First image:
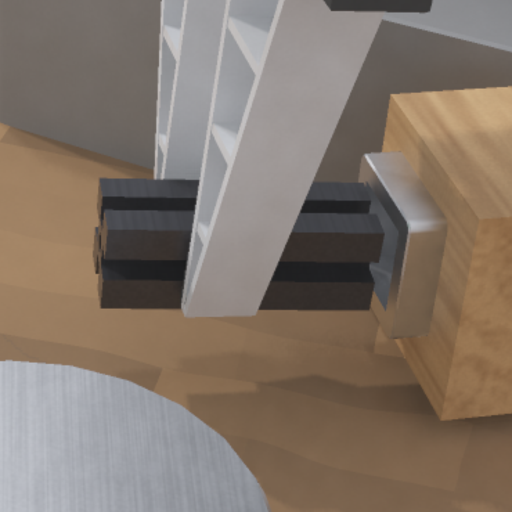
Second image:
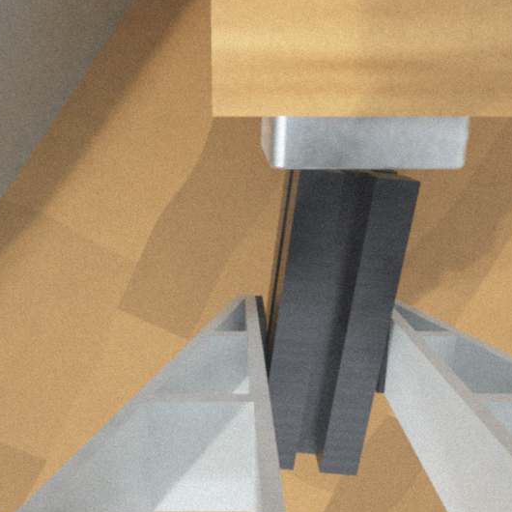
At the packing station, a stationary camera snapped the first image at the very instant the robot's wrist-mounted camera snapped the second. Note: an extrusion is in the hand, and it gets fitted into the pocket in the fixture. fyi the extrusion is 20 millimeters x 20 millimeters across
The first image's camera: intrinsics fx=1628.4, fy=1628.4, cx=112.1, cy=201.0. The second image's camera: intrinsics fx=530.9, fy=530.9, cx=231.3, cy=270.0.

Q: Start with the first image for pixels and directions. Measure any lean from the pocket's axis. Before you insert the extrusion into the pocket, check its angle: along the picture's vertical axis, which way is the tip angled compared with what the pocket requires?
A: Down

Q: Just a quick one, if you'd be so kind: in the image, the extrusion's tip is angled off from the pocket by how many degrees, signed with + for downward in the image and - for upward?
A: +5°

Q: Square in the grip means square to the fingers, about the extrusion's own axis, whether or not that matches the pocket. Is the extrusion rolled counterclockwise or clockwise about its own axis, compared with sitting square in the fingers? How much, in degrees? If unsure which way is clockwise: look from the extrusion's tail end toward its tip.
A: 0°

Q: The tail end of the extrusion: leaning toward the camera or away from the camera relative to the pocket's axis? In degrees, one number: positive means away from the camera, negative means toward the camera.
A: 4
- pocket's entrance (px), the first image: [376, 245]
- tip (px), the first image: [366, 246]
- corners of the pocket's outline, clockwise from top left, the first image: [366, 180], [398, 232], [385, 311], [355, 258]
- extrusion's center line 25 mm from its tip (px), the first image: [253, 244]
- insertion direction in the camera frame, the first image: [0.98, -0.07, 0.19]
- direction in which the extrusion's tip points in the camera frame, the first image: [0.99, 0.02, 0.12]
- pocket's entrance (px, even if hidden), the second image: [349, 155]
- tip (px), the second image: [347, 167]
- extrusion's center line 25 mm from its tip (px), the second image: [325, 296]
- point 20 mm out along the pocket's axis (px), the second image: [341, 261]
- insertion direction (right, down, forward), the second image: [0.00, -0.94, -0.34]
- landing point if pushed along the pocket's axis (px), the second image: [348, 155]
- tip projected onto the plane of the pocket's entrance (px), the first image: [376, 245]
